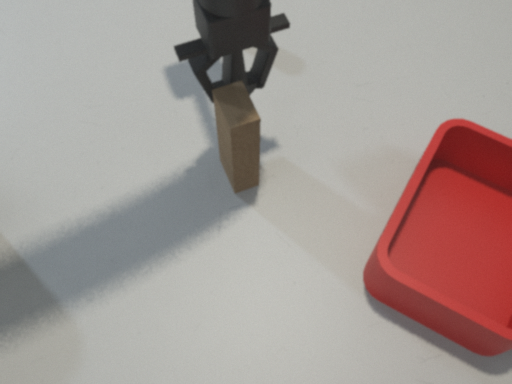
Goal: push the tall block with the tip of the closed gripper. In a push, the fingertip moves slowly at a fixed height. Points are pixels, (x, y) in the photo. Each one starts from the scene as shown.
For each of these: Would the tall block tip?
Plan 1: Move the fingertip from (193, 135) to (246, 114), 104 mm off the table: Yes
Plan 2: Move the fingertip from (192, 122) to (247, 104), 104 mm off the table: Yes
